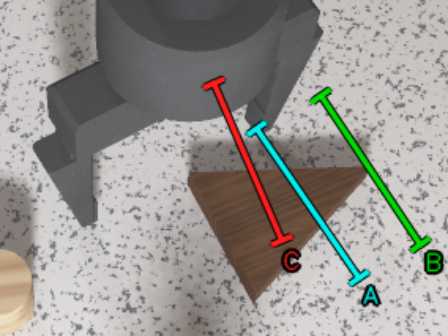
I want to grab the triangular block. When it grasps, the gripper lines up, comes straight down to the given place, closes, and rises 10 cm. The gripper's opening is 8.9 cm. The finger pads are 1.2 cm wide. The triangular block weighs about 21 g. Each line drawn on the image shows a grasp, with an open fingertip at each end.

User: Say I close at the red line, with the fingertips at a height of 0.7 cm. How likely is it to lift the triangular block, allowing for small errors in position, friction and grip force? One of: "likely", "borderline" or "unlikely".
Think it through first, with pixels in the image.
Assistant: Open fingertips: (213, 83) and (281, 240)
Way in: a finger hits the triangular block at (295, 232).
Answer: unlikely
